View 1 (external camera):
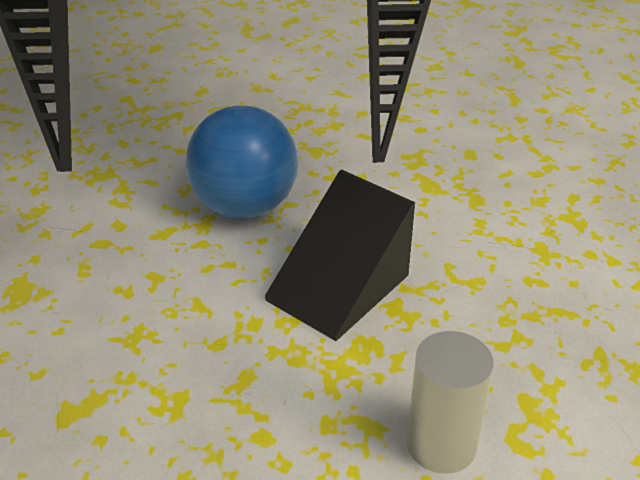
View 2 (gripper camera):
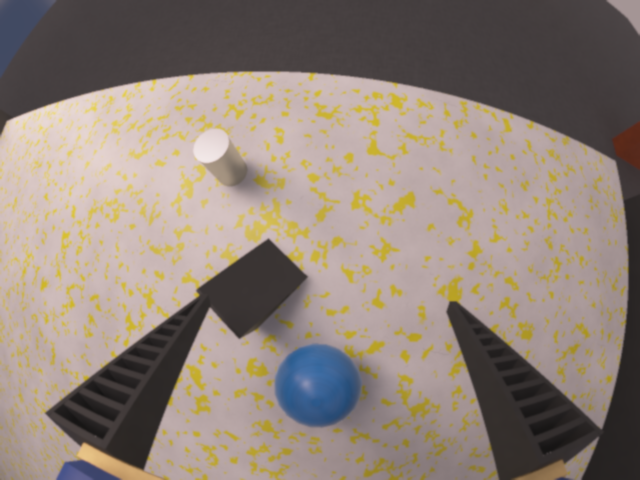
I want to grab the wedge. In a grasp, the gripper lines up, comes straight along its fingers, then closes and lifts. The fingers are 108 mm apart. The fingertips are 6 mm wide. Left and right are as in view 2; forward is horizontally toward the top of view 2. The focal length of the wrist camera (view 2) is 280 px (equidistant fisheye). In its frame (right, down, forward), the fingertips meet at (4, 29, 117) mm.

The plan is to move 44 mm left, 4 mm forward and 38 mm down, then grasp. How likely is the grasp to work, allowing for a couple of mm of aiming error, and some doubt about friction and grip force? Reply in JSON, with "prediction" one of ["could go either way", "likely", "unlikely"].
{"prediction": "could go either way"}
